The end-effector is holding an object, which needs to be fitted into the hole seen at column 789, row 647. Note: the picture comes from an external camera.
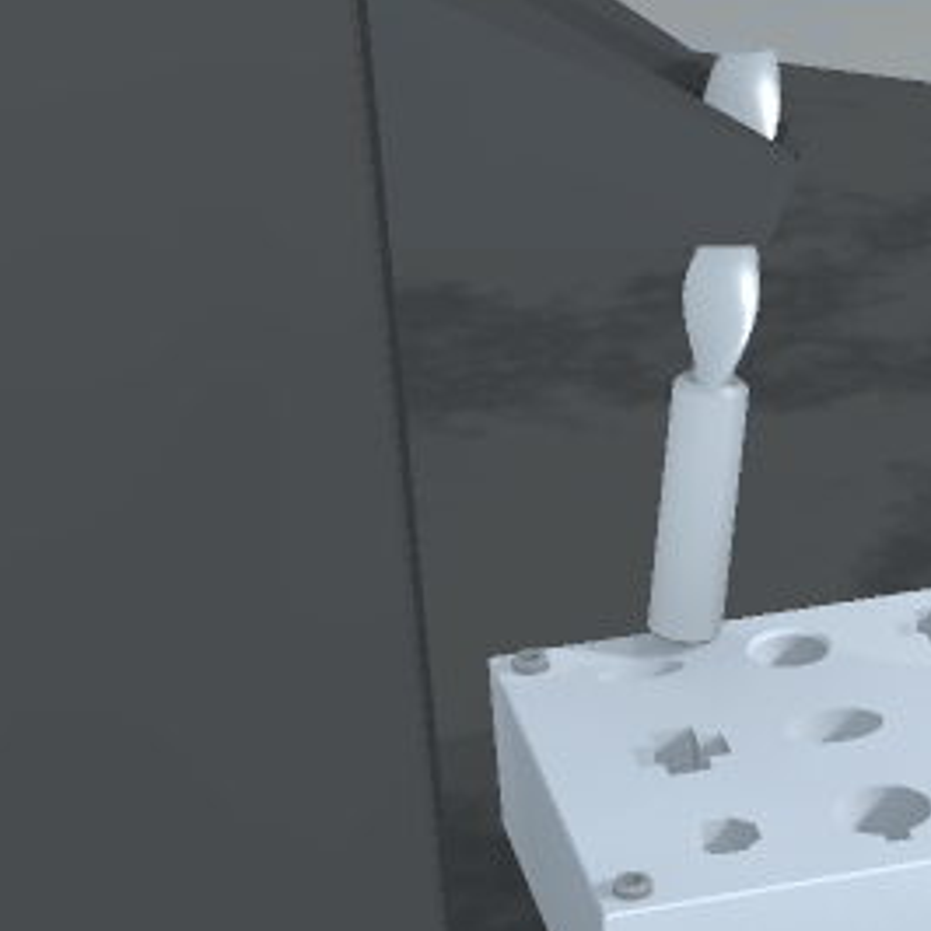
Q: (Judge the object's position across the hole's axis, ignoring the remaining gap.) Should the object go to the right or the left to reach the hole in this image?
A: The right
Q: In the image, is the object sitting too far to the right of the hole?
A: No
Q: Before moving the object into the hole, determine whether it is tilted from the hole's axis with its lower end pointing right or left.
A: Left
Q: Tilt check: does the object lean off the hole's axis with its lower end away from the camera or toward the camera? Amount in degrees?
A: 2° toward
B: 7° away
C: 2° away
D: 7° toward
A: D
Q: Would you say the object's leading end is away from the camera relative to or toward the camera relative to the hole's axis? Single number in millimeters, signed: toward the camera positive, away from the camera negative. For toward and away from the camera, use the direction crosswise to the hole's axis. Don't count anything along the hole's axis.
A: -2.4
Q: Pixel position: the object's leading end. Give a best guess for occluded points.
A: [683, 635]
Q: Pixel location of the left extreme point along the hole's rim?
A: [751, 649]
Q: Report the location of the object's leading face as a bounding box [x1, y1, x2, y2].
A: [654, 625, 713, 645]
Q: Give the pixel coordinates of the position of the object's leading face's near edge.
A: [684, 645]
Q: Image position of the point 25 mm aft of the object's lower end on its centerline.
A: [700, 481]
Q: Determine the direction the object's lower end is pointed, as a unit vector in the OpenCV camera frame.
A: [-0.11, 0.93, 0.36]
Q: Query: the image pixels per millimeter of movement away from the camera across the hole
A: 3.0
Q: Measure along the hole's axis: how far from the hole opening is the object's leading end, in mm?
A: 1.9 mm
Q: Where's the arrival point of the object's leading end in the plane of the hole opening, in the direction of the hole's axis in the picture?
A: [684, 646]
